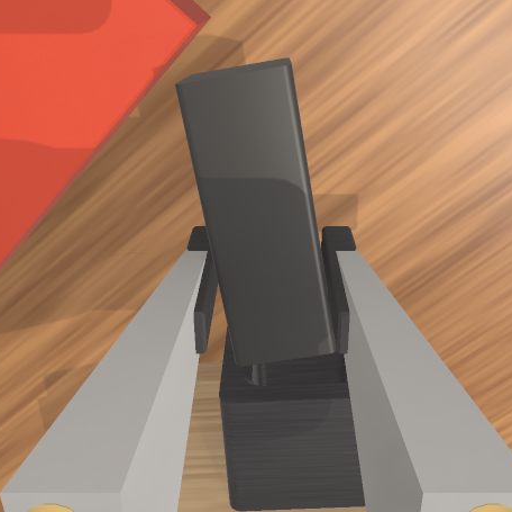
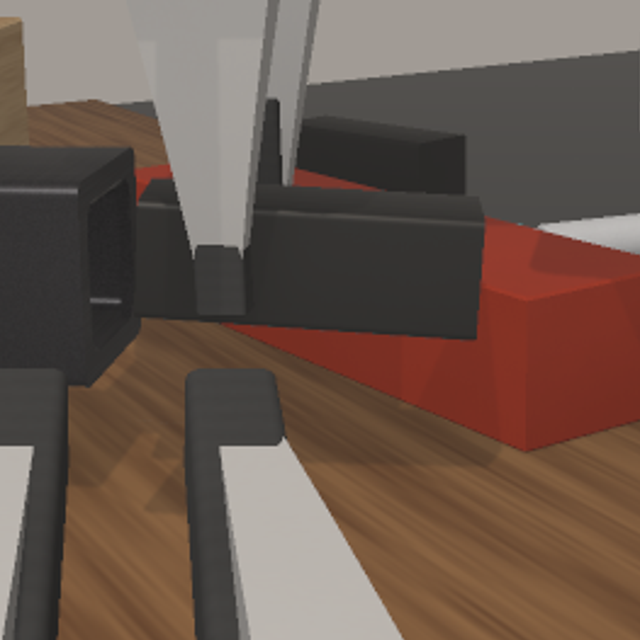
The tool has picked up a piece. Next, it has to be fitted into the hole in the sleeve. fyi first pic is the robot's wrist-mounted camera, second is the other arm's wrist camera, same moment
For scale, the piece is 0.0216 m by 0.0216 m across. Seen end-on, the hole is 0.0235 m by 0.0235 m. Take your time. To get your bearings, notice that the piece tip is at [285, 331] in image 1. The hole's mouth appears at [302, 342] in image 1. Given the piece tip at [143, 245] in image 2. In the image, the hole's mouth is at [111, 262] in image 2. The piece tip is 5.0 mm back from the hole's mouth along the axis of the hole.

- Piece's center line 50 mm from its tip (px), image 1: [245, 116]
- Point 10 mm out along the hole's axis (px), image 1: [301, 306]
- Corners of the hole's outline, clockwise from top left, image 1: [254, 315], [345, 311], [360, 375], [251, 379]
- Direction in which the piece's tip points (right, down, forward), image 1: [0.17, 0.95, 0.27]
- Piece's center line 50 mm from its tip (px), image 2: [423, 263]
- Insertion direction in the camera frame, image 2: [-0.96, -0.02, 0.27]
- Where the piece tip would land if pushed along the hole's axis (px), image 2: [117, 245]
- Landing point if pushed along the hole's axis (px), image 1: [286, 349]
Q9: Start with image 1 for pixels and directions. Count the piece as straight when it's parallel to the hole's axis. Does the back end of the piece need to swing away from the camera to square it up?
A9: No
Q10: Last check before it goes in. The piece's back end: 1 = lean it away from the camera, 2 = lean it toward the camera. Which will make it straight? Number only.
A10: 2
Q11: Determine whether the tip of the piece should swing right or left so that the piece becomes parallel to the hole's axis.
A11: Left
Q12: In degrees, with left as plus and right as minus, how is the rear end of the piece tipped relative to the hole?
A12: +7°
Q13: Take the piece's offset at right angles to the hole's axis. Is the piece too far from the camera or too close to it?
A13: Too close to the camera, by 2.4 mm.
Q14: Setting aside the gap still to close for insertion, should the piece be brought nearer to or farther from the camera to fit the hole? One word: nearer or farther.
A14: farther
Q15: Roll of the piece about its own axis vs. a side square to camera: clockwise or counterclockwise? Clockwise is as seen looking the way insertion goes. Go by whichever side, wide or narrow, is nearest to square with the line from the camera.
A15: Clockwise
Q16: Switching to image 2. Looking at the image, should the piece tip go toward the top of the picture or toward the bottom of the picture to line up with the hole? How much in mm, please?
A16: Down, 3.2 mm
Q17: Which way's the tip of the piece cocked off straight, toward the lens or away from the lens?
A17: Toward
